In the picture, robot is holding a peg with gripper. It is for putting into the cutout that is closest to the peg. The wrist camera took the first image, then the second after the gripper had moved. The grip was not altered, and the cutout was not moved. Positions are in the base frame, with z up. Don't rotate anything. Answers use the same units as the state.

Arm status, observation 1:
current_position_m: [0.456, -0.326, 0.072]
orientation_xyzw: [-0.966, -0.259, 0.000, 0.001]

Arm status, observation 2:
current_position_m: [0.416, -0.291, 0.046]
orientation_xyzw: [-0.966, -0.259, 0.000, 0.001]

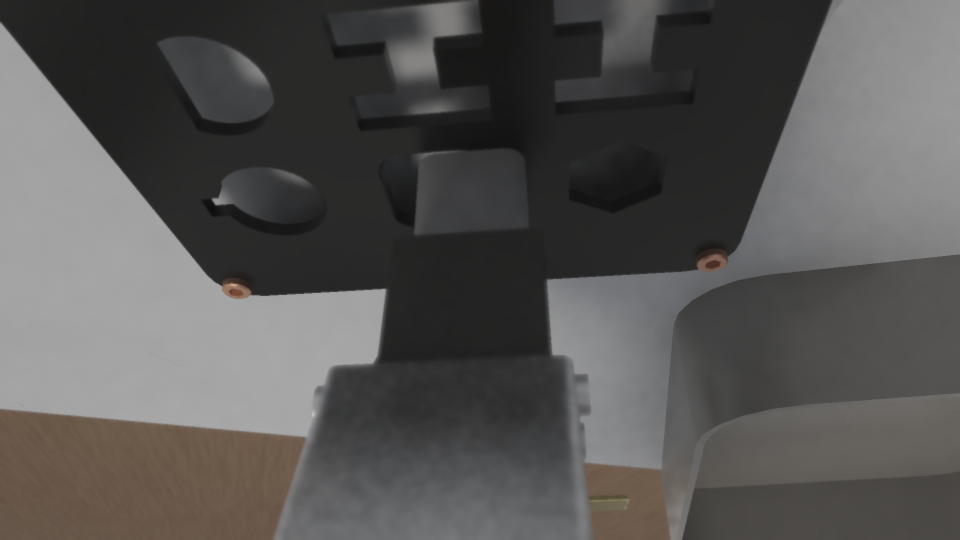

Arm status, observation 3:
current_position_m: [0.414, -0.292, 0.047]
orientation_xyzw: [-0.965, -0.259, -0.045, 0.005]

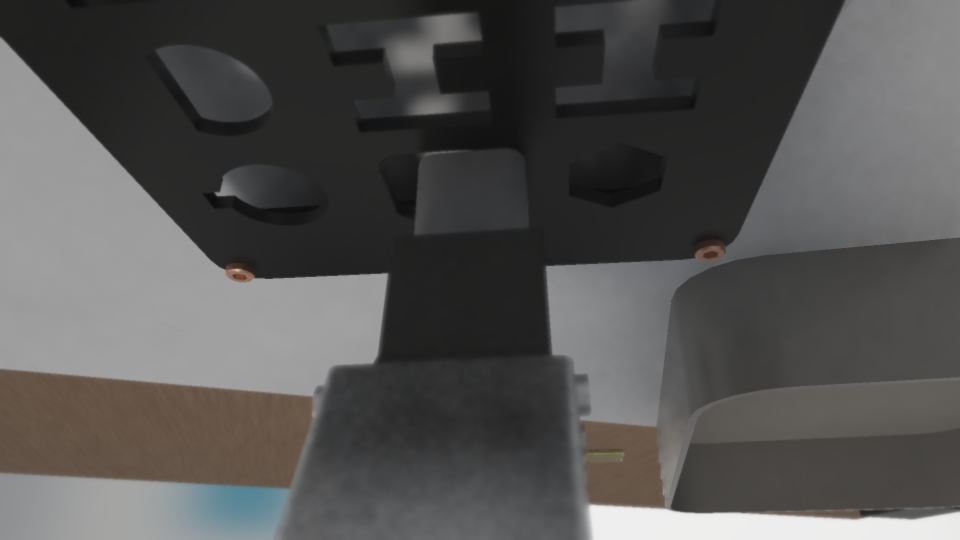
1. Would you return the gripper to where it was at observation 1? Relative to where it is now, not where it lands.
[0.042, -0.034, 0.025]

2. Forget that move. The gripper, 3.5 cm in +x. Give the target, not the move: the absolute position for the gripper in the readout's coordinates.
[0.449, -0.292, 0.047]
